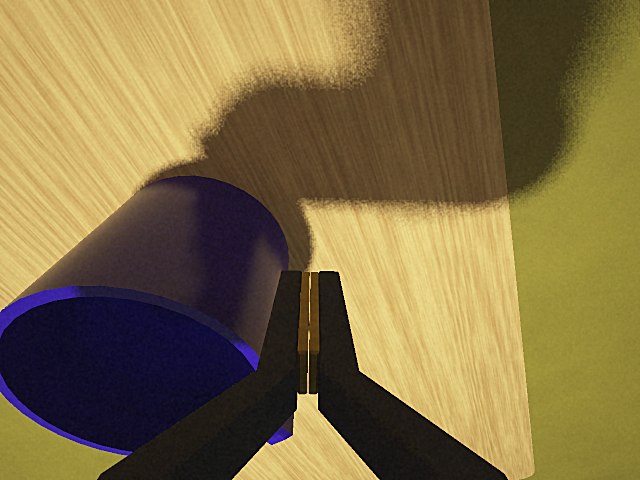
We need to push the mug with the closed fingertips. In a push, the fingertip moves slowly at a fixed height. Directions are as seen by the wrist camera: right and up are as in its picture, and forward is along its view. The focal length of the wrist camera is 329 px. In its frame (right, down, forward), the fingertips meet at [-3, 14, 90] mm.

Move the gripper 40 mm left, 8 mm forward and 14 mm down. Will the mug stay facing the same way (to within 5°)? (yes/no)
no

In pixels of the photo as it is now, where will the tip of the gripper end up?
[174, 334]

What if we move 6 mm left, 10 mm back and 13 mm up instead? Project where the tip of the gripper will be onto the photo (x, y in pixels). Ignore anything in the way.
[285, 244]
